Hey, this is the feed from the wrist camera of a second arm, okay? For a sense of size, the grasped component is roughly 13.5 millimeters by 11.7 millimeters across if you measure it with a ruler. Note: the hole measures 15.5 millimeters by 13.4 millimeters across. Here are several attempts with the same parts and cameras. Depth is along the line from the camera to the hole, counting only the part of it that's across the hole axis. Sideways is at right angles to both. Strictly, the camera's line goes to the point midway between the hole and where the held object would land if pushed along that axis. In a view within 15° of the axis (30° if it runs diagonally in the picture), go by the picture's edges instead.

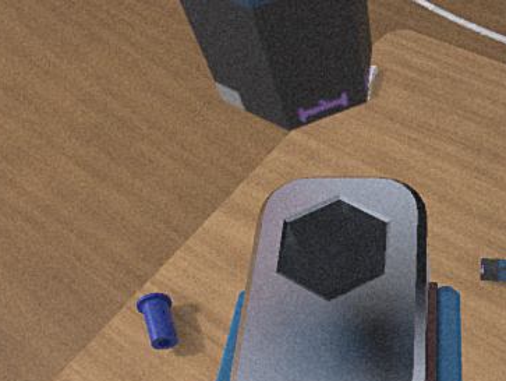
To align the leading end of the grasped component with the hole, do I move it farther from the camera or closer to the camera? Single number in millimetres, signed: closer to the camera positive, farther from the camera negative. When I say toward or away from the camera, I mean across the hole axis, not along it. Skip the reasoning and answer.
-0.8
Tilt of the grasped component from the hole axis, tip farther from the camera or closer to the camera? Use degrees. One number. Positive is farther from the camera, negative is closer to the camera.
-2.0
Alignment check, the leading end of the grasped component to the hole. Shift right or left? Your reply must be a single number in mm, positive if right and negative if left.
-2.1
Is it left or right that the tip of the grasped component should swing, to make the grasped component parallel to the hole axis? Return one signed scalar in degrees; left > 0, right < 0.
-1.9
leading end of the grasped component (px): x=300, y=72
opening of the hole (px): x=334, y=245

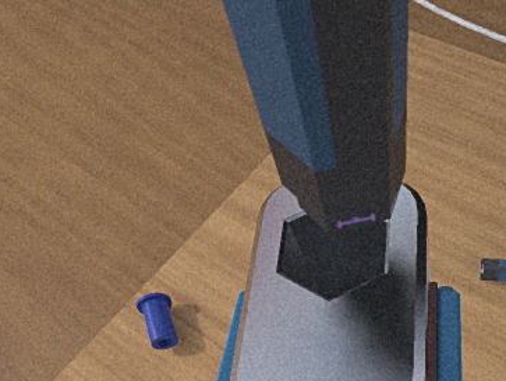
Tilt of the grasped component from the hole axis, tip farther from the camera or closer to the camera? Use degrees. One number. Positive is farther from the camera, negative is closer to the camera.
+2.2
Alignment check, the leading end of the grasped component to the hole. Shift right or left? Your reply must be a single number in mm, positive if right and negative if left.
-3.6
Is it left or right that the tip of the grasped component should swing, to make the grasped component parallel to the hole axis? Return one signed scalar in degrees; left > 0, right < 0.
-4.0
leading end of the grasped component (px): x=346, y=182
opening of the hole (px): x=334, y=245

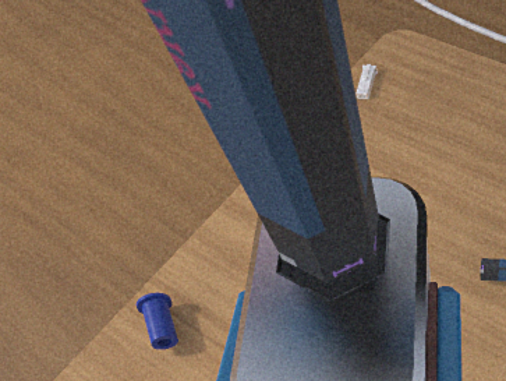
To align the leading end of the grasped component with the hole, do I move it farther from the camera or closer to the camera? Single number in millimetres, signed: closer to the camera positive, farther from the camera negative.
0.0
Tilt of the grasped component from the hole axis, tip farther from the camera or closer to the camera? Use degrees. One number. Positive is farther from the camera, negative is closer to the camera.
0.0
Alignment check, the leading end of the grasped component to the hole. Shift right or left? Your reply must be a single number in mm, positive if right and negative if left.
0.0
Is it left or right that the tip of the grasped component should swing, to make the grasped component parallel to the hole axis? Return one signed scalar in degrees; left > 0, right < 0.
0.0
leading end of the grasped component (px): x=331, y=236
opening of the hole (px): x=334, y=245

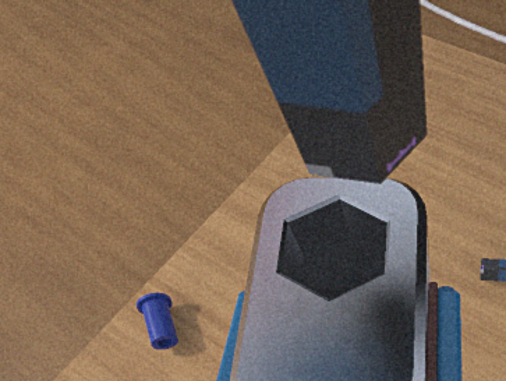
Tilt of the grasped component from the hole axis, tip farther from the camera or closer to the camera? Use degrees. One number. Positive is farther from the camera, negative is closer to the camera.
+6.9
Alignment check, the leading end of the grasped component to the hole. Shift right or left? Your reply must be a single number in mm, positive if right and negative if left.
-6.0
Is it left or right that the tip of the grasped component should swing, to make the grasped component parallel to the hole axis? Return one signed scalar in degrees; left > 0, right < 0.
+2.4
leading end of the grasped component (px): x=357, y=126
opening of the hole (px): x=334, y=245

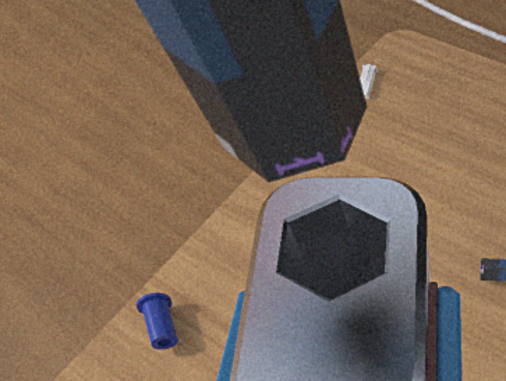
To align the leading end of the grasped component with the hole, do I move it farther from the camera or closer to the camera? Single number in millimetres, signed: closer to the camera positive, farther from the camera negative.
-1.8
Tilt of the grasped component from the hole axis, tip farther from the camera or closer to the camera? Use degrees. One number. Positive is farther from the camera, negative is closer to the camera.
-5.4
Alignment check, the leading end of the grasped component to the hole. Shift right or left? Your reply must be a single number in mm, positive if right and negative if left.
-0.3
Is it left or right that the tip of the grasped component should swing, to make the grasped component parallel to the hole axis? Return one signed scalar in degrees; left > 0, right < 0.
+3.3
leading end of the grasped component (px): x=295, y=126
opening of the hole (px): x=334, y=245
